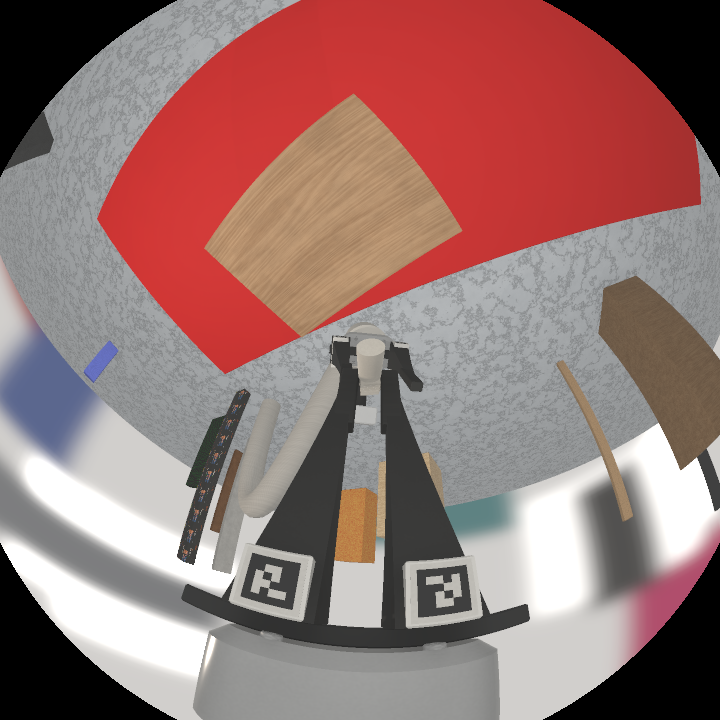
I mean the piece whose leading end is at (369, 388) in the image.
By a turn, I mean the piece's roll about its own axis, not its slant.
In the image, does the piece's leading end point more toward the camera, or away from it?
away

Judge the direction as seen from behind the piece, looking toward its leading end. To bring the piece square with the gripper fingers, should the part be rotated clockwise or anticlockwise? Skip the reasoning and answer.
clockwise
